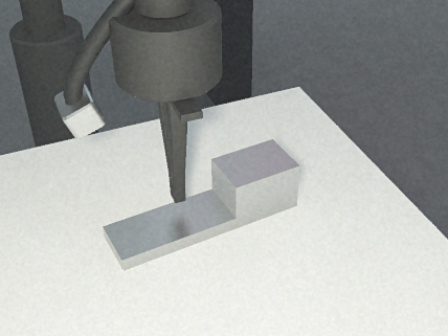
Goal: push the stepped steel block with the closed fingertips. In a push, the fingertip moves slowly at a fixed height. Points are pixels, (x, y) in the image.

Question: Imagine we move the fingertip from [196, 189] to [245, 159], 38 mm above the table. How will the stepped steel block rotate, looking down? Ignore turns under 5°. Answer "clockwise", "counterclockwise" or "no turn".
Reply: clockwise
